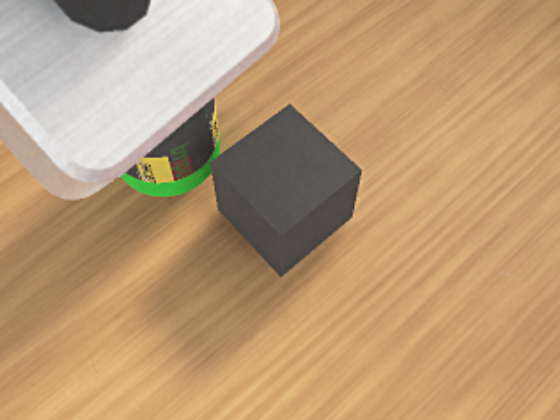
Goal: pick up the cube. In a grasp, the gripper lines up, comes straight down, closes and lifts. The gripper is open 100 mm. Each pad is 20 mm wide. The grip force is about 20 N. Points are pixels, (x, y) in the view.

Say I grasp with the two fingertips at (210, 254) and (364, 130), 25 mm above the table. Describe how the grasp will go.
It's held firmly, and lifts cleanly.
